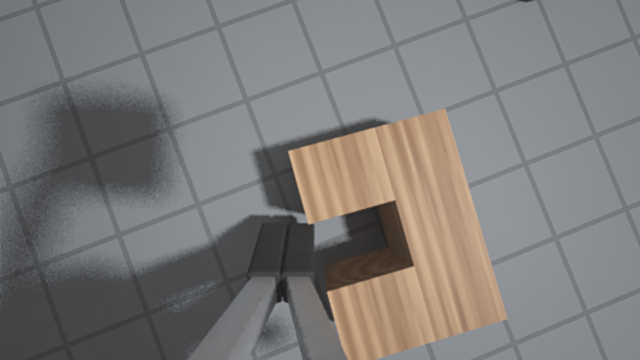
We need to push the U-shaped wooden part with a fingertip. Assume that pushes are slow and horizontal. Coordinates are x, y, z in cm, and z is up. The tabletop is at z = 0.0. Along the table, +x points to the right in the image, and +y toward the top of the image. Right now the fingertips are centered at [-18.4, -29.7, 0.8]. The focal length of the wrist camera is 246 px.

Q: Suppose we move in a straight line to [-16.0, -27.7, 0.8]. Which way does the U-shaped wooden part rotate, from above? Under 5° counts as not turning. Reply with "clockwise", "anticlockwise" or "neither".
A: clockwise

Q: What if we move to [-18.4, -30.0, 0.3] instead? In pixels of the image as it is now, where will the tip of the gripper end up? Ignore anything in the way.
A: [290, 240]

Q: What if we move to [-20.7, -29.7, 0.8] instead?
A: [232, 236]

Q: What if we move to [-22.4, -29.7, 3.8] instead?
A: [136, 257]

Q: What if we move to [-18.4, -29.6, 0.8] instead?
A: [288, 234]
